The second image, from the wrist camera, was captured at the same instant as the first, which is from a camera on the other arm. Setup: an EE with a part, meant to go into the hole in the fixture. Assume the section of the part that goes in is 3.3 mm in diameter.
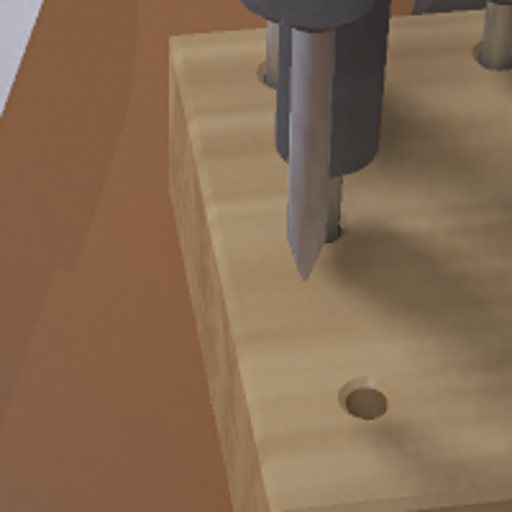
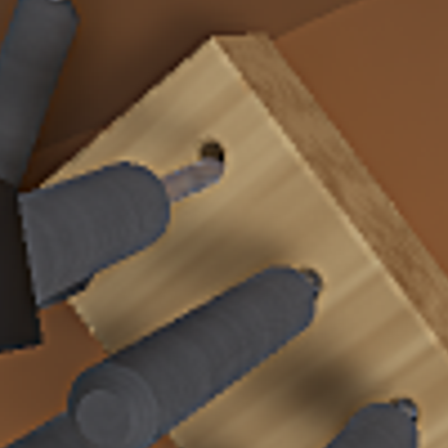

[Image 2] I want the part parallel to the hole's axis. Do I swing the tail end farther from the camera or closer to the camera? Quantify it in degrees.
Farther, 1°
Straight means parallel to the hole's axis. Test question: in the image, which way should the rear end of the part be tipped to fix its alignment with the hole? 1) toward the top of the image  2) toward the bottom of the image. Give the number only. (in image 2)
1
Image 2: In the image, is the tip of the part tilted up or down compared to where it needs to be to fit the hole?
up
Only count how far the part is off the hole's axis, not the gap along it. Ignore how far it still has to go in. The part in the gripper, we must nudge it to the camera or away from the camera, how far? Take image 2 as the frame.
Away from the camera, 6 mm.
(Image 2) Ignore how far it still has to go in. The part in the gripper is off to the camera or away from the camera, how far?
To the camera, 6 mm.
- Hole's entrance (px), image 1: (367, 398)
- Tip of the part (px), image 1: (304, 279)
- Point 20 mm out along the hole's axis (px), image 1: (381, 231)
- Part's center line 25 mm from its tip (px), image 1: (313, 40)
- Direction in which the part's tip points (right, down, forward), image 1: [-0.01, 0.72, 0.69]
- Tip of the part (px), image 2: (223, 165)
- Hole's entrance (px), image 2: (209, 156)
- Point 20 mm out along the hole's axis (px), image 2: (147, 174)
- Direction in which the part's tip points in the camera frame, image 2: [0.22, -0.23, 0.95]
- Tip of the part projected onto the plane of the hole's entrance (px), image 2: (255, 155)
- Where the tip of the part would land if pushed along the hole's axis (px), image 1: (299, 371)
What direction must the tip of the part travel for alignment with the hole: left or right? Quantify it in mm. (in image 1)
Right, 6 mm
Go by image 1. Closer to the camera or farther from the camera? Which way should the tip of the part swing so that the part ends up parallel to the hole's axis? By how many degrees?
Farther, 2°
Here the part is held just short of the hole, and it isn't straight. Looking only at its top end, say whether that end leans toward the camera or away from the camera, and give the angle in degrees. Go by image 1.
Away from the camera, 2°
